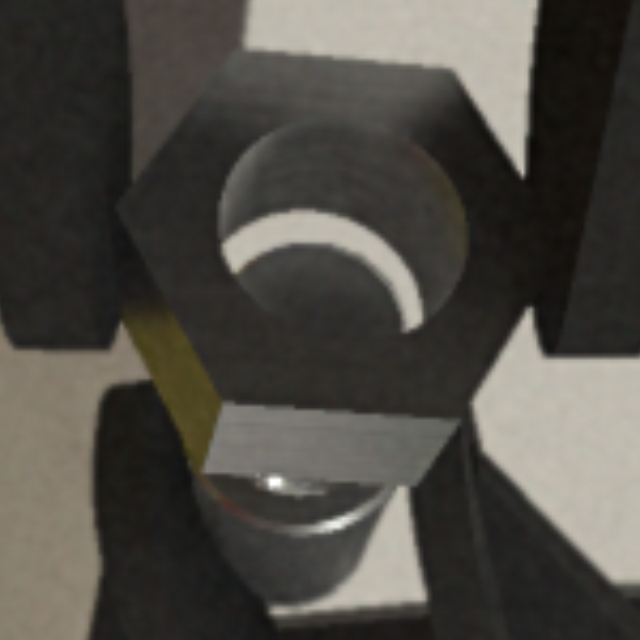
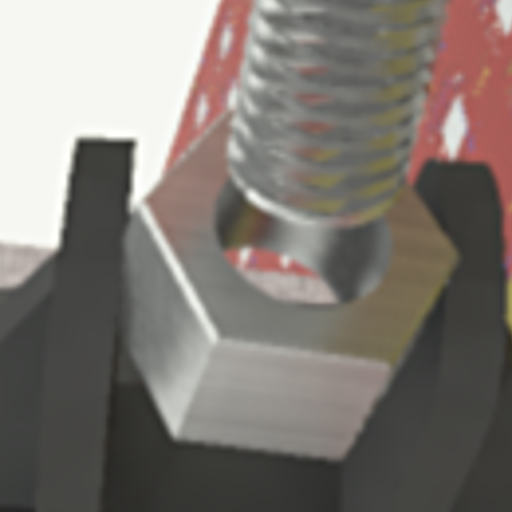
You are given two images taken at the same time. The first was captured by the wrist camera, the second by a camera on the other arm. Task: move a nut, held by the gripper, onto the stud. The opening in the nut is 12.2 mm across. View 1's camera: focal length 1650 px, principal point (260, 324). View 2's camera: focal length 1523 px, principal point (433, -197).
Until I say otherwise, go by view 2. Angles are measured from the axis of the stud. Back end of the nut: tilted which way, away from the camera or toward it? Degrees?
Away from the camera, 7.8°

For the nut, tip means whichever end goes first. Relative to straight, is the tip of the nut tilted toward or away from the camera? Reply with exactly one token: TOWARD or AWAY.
TOWARD

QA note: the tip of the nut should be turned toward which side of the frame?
Left

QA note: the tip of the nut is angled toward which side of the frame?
Right

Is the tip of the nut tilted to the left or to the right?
The tip is tilted to the right.
